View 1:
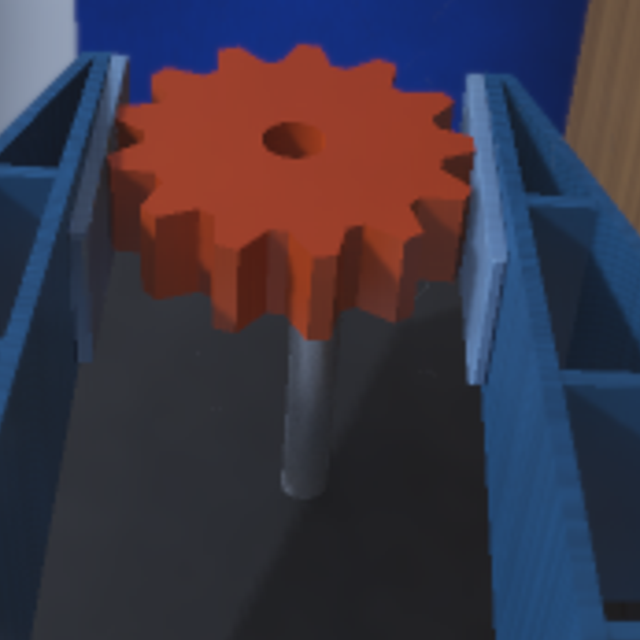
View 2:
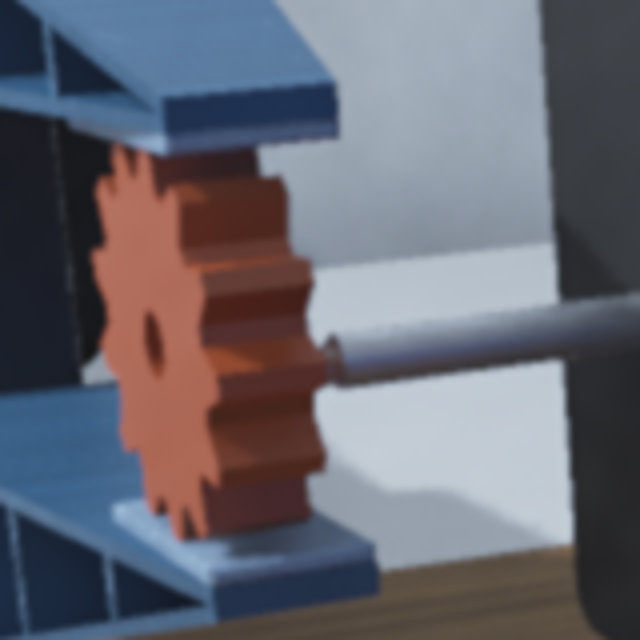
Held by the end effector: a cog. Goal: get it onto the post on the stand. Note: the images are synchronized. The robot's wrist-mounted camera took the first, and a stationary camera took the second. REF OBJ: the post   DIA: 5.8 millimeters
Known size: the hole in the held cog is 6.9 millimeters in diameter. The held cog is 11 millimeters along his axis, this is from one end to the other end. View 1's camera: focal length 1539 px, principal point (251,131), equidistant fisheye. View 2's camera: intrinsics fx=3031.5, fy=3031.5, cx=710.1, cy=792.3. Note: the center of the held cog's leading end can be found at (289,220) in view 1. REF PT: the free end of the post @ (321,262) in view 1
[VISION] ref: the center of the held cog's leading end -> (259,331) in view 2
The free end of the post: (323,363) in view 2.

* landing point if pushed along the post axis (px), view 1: (287,263)
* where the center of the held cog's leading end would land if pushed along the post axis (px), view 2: (318,324)
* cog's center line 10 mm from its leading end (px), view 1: (293,146)
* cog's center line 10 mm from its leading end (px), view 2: (162,344)
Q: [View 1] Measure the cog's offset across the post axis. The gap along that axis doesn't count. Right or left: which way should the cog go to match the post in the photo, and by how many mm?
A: Right, 3.8 mm
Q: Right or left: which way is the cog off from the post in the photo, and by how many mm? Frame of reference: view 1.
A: Left, 3.8 mm
